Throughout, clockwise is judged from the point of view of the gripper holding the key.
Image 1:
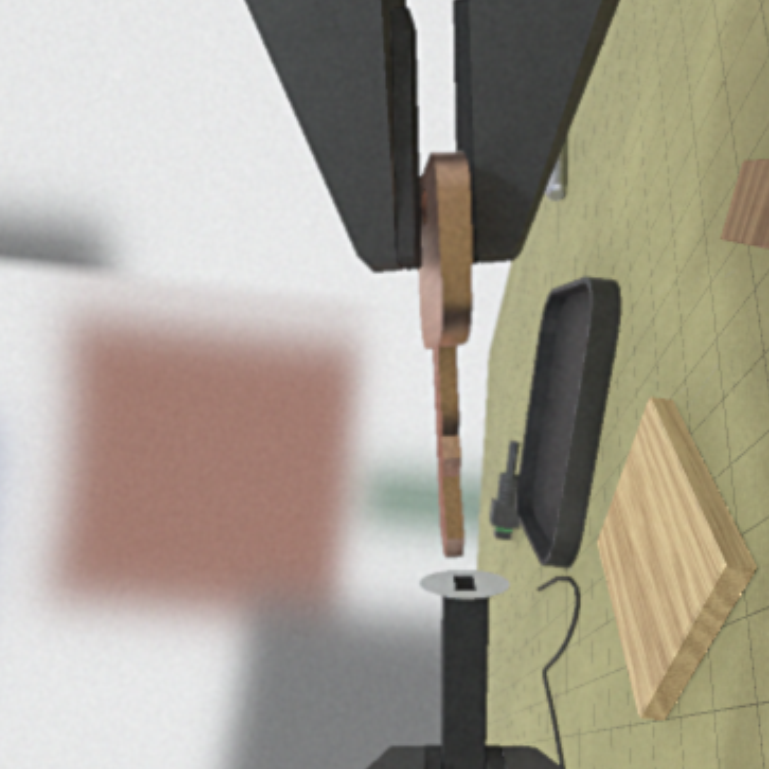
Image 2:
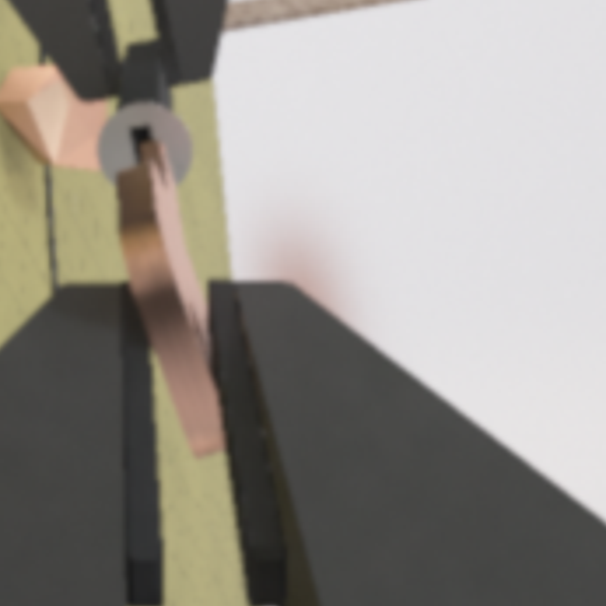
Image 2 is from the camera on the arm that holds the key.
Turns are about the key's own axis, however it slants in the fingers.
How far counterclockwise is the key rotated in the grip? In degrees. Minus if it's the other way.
18

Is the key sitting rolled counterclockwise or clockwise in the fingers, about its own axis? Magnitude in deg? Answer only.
18° counterclockwise
